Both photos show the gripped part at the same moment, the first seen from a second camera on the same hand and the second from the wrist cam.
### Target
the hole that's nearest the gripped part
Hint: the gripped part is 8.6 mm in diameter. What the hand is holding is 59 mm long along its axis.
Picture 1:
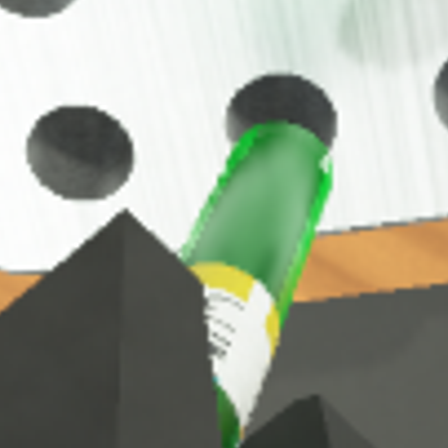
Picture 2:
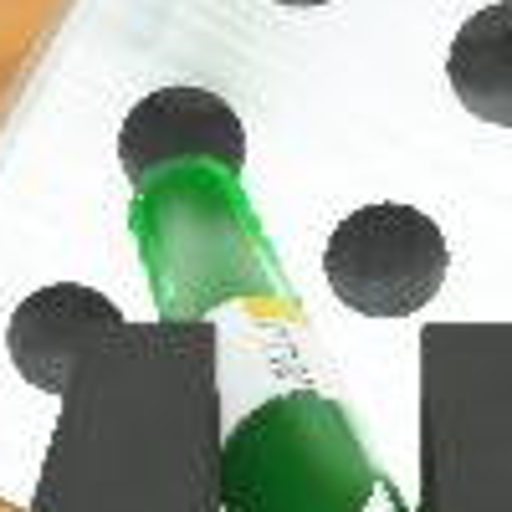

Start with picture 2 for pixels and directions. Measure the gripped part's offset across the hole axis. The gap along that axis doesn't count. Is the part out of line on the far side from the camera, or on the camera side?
On the far side from the camera, 1 mm.
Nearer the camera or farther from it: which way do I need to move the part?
Nearer the camera.
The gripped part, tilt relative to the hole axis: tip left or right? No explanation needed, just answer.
left
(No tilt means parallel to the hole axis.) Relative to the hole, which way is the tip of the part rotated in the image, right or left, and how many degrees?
Left, 9.0 degrees
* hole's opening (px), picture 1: (281, 124)
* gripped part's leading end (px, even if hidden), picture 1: (282, 168)
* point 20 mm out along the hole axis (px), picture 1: (267, 242)
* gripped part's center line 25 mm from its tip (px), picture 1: (226, 296)
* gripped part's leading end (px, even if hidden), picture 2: (186, 210)
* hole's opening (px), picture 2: (182, 148)
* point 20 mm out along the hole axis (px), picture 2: (173, 236)
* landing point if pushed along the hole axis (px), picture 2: (190, 165)
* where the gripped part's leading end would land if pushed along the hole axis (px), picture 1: (288, 110)
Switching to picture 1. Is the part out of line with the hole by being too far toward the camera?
Yes
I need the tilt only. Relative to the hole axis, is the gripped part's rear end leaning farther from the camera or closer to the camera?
closer
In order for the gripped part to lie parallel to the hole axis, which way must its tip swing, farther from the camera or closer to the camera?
closer
